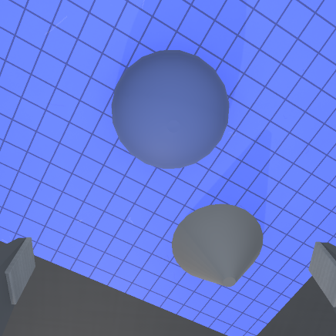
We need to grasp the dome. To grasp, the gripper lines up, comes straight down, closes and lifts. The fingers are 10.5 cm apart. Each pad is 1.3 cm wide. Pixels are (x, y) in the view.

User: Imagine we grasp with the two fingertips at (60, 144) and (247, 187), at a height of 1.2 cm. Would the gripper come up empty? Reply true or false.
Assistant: true
